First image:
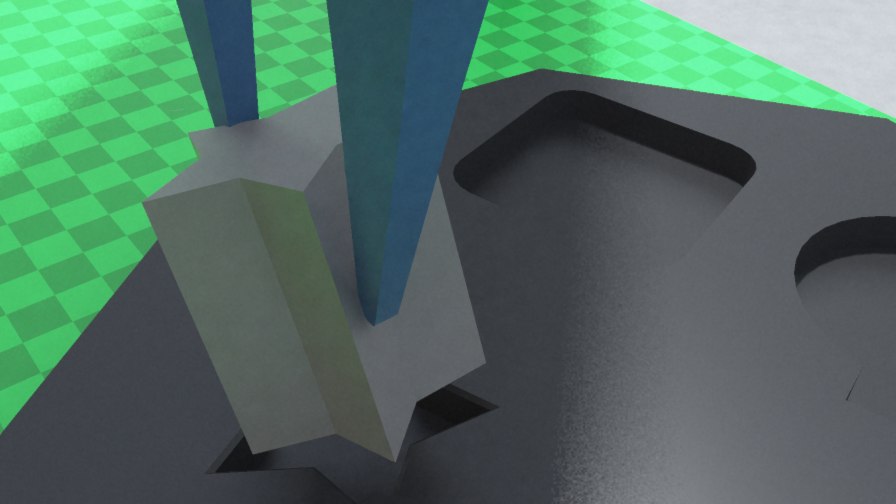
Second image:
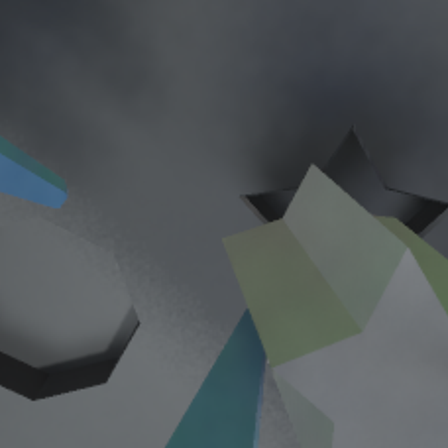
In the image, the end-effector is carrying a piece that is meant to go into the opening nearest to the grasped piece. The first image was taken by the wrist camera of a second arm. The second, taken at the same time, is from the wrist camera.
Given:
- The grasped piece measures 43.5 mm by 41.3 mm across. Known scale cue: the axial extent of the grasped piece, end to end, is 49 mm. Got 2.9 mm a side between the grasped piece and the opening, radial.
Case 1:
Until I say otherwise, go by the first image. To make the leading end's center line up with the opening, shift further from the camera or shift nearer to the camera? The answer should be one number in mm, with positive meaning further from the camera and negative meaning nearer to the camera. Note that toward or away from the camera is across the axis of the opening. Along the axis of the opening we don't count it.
9
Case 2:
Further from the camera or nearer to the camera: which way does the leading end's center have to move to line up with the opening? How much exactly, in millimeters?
further, 9 mm
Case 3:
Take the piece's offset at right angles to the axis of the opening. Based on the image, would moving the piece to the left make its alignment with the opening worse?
No
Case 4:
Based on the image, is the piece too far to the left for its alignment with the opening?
No
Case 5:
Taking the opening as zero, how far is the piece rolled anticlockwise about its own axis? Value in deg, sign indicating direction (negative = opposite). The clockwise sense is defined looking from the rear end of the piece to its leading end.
1.9
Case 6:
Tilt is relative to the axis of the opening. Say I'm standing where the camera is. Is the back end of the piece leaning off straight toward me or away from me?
Away
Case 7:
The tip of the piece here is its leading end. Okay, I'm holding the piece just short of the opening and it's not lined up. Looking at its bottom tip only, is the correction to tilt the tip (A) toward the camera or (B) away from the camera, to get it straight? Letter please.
B
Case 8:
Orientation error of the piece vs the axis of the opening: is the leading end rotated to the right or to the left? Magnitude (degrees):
right, 13.2°
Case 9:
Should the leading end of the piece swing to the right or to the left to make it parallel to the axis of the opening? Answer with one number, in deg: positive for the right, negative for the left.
-13.2
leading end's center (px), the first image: [363, 385]
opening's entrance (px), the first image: [347, 402]
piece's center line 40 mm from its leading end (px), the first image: [296, 192]
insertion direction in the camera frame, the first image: [-0.03, 0.77, 0.64]
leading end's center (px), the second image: [312, 255]
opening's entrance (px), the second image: [346, 233]
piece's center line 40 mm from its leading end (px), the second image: [381, 351]
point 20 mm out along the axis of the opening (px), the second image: [352, 275]
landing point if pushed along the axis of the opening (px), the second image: [311, 226]
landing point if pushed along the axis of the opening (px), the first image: [365, 437]
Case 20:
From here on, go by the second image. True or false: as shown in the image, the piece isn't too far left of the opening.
False
